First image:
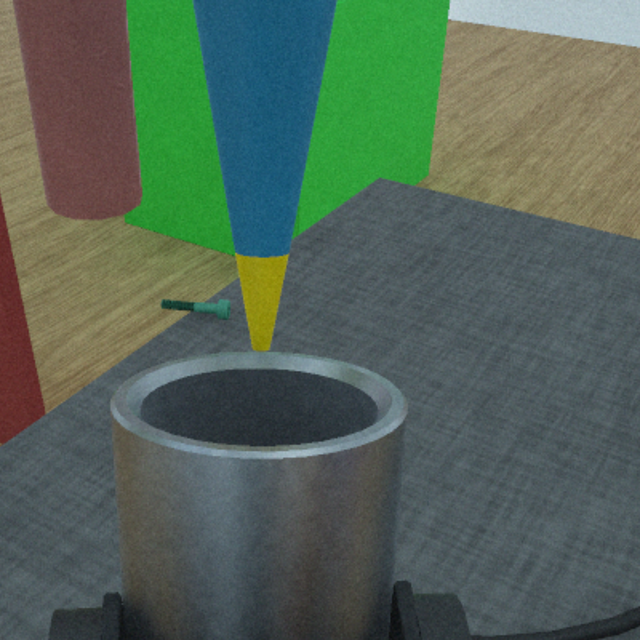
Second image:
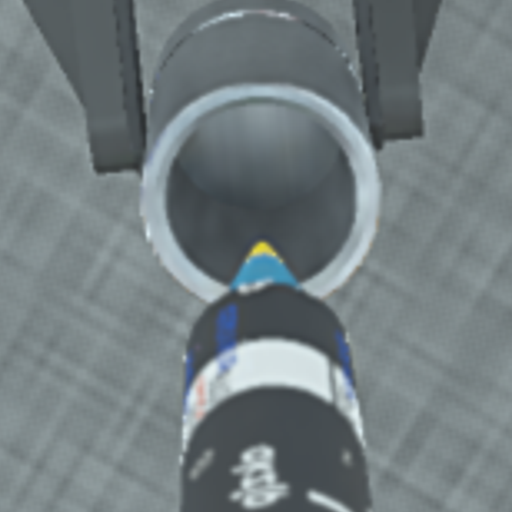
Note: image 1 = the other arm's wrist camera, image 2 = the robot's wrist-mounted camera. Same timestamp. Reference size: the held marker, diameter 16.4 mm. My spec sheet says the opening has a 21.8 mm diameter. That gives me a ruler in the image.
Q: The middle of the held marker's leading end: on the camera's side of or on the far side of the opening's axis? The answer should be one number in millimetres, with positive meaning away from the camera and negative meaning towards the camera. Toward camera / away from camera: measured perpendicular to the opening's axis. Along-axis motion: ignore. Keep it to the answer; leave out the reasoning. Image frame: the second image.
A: 4.6
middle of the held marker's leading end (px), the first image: (261, 348)
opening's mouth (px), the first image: (259, 393)
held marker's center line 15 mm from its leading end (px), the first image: (262, 185)
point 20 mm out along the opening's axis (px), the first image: (261, 165)
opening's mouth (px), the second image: (261, 202)
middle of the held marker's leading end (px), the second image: (262, 249)
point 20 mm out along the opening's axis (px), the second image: (264, 256)
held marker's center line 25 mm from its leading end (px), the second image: (266, 322)
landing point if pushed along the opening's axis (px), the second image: (261, 242)
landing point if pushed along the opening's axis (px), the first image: (260, 377)
